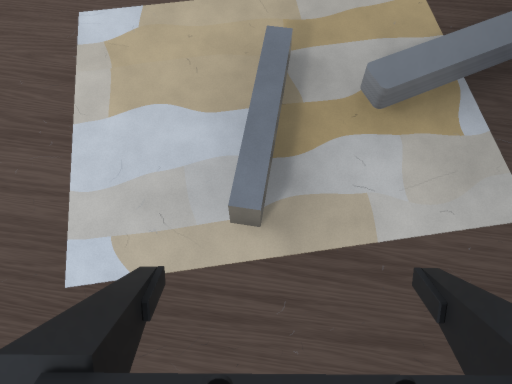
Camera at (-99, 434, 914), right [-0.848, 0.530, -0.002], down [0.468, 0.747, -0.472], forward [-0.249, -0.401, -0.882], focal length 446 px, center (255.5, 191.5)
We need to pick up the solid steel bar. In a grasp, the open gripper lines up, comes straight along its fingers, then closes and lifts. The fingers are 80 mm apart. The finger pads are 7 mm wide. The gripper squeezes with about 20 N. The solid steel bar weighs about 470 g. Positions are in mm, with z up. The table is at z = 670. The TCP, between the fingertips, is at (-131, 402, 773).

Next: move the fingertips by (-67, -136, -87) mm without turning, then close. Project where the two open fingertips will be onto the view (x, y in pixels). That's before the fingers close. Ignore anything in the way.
(188, 92) and (310, 93)

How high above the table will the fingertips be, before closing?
16 mm

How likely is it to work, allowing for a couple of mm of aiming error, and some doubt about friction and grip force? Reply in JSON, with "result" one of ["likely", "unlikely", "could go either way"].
{"result": "likely"}
